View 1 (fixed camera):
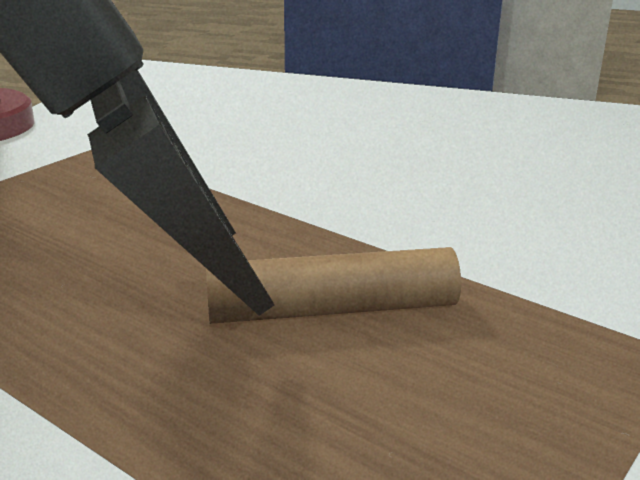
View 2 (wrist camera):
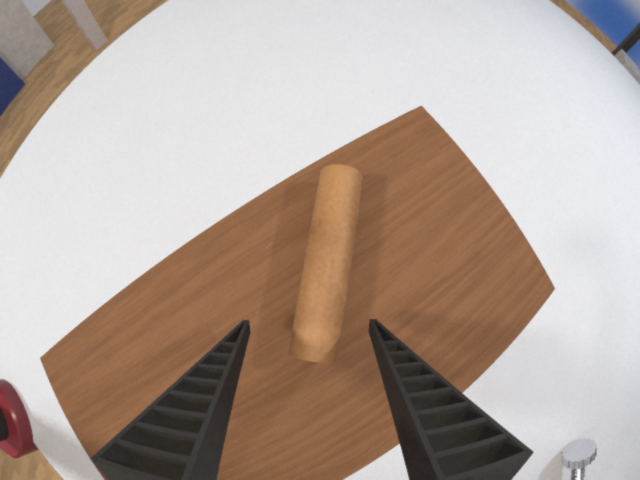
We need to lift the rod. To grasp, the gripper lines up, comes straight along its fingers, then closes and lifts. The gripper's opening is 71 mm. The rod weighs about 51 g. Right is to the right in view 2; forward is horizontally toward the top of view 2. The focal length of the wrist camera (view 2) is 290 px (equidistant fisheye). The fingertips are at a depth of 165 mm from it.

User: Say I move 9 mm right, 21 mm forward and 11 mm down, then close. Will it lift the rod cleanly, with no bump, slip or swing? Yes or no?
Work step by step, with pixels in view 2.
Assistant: Open fingertips: [268, 292] and [379, 291]
Their height above the table: 13 mm
Way in: clear.
The fingers overlap it by 21 mm from their tips.
Width at the pads: 31 mm
Once gripped, the pads press on it about 10° from head-on.
Weight: about 51 g
Center of mass: [328, 261]
The pads can hold that.
Answer: Yes
